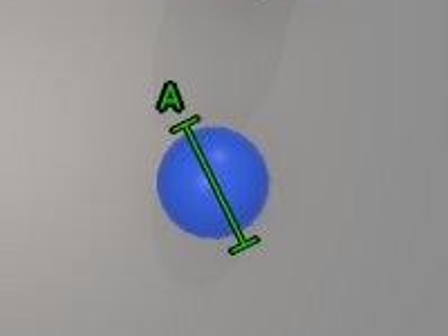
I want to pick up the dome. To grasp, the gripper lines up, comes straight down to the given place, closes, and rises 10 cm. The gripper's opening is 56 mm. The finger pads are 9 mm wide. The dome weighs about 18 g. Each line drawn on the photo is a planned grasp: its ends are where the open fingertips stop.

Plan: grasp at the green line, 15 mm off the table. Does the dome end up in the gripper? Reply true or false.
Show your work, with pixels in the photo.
Open fingertips: (184, 124) and (244, 245)
Way in: clear.
The fingers overlap it by 9 mm from their tips.
They meet a corner or a slope.
That's too steep for friction to hold.
Answer: false
